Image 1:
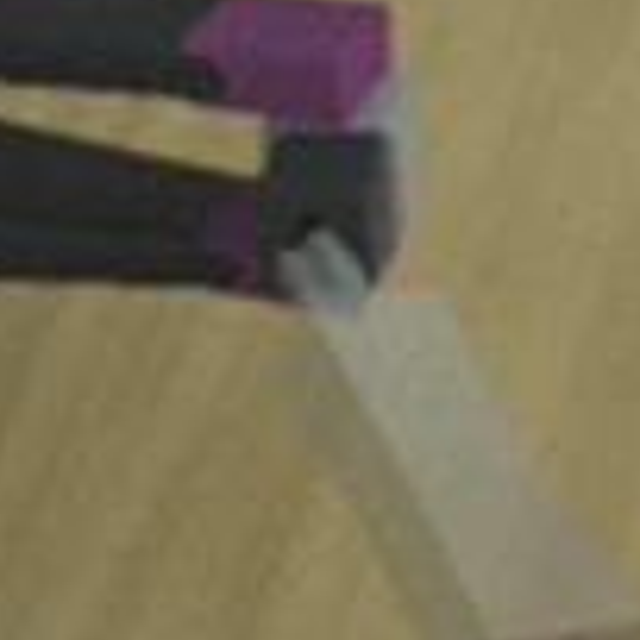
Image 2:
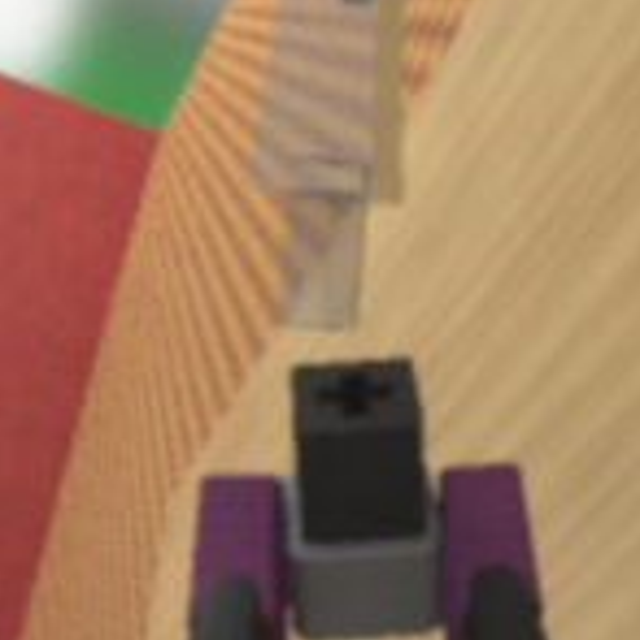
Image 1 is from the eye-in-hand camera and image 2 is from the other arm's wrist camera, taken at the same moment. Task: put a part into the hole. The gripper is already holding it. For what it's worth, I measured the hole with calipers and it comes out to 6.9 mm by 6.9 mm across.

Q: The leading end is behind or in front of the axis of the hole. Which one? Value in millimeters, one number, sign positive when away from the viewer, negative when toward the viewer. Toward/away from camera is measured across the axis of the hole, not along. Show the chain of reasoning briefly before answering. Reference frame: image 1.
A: Image 1: leading end at (311, 259), hole at (311, 249)
Image 2: leading end at (316, 328), hole at (354, 393)
Let g be the gap along the axis, d the offset away from image 1's camera, and s the offset to the right in image 1
s ≈ 0.3 mm
In image 1 it looks 0.8 mm out along the axis: 0.56 g + 0.83 d = 0.8
In image 2 it looks 5.8 mm out along the axis: 0.83 g - 0.17 d + 0.53 s = 5.8
Solving: g = 6.1 mm, d = -3.2 mm
Answer: -3.2
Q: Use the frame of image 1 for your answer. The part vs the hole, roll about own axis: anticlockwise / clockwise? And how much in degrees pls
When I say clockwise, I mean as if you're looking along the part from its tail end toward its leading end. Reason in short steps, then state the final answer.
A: Across its leading end, its midline runs from (277, 260) to (345, 258)
Matched to the hole, that would run from (276, 269) to (346, 249)
So it's rolled about 18° clockwise
Answer: Clockwise, 18°
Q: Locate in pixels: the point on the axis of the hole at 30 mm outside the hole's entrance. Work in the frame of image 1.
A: (248, 455)
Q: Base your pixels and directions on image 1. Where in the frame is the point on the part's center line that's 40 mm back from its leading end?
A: (498, 588)
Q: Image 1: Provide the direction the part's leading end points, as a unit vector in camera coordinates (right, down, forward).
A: [-0.44, -0.53, 0.73]
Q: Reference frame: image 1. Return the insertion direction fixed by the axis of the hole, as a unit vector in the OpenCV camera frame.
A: [0.04, -0.46, 0.89]
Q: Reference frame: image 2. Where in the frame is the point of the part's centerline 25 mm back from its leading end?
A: (340, 41)
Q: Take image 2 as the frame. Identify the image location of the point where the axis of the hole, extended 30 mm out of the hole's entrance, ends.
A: (337, 64)
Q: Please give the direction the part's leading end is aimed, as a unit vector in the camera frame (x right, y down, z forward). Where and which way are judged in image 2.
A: [-0.08, 0.98, -0.19]
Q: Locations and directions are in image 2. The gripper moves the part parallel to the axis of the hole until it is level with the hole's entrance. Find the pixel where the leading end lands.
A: (320, 387)
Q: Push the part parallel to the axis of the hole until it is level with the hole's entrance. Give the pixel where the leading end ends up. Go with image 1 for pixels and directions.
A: (322, 223)
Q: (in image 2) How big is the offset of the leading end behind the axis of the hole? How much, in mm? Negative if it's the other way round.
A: 1.3
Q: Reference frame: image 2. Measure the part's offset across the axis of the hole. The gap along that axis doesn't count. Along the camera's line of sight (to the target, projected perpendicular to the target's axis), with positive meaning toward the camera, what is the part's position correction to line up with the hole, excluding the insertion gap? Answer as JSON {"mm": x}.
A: {"mm": 1.3}
